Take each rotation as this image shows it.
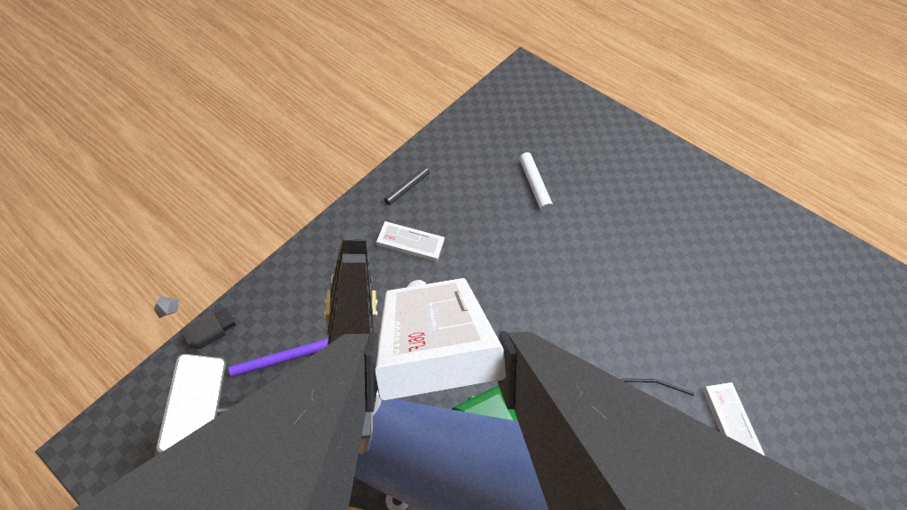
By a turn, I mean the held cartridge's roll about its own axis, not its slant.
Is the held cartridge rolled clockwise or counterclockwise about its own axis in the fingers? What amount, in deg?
counterclockwise, 9.0 deg

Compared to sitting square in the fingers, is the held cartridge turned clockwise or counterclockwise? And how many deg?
counterclockwise, 9.0 deg
